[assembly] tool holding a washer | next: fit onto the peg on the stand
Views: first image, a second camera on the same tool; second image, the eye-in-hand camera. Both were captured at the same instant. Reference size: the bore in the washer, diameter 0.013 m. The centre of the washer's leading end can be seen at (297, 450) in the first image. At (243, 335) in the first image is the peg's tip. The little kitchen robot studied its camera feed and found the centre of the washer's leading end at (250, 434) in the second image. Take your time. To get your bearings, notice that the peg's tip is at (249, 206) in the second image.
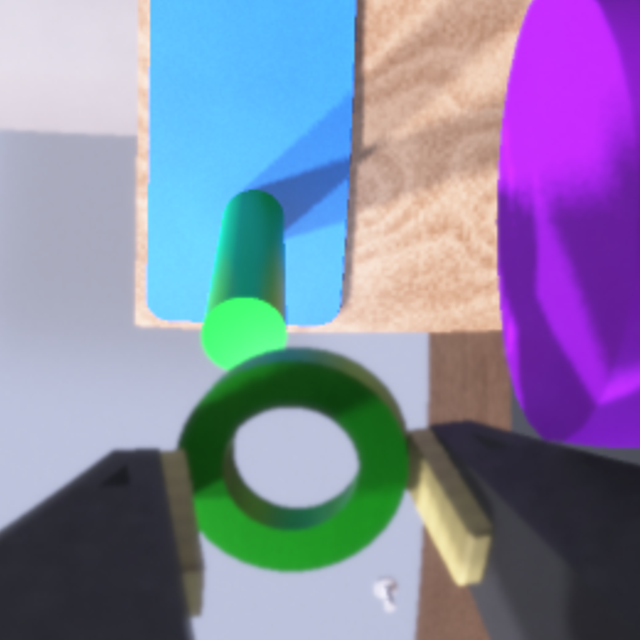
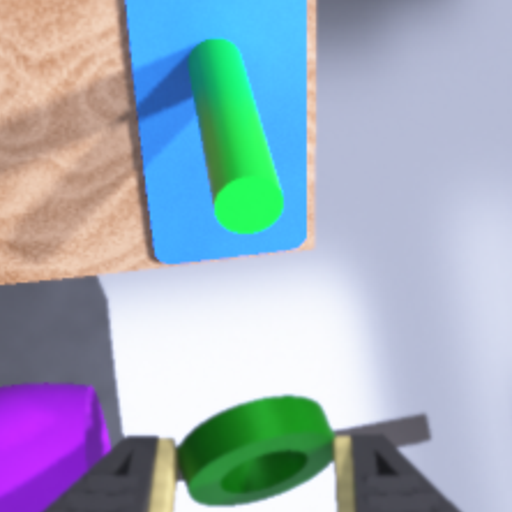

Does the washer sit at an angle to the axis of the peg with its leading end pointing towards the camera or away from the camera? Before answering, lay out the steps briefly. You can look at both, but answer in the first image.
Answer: If it were straight, the washer would be seen about 33° from end-on
It's seen about 20° from end-on
Its rear end leans 33 - 20 = 13° towards the camera, so its leading end points away from the camera
Answer: away
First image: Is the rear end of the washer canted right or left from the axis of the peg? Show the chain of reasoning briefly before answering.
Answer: Leading end at (297, 450)
10 mm back along its center line: (284, 483)
If it were straight, that would be at (298, 505)
The difference has a component of 15.1 px left
At about 10.92 px/mm, that's 15.1 / 10.92 = 1.4 mm
Its rear end leans asin(1.4 / 10) = 8° that way, so its leading end points right
Answer: left
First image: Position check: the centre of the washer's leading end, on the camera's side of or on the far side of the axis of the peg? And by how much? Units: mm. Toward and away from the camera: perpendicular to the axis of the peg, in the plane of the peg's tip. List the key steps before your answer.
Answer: The first image: leading end at (297, 450), peg at (243, 335)
The second image: leading end at (250, 434), peg at (249, 206)
Let g be the gap along the axis, d the offset away from the first image's camera, and s the offset to the right in the first image
s ≈ 7.1 mm
In the first image it looks 11.7 mm out along the axis: 0.43 g + 0.9 d - 0.05 s = 11.7
In the second image it looks 32.0 mm out along the axis: 0.61 g - 0.79 d - 0.1 s = 32.0
Solving: g = 43.8 mm, d = -7.6 mm
Answer: camera's side, 7.6 mm
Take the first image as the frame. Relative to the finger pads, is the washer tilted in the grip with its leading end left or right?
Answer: right
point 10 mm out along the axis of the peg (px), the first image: (240, 366)
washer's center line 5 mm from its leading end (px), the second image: (261, 464)
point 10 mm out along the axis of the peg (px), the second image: (257, 241)
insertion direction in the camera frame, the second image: [-0.22, -0.51, 0.83]
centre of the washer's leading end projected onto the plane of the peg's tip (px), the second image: (213, 245)
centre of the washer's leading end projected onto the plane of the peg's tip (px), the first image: (293, 288)
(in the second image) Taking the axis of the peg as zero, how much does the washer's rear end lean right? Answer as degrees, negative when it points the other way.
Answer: +7
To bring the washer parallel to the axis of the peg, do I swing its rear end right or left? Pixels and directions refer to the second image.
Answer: left
